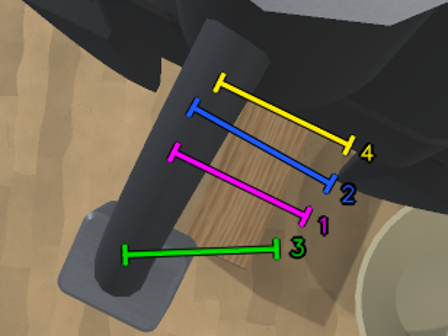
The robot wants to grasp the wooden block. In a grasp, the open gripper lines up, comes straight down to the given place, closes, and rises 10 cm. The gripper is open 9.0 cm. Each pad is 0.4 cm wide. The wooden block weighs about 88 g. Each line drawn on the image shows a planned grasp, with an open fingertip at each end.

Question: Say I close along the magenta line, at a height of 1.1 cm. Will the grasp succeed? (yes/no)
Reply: yes
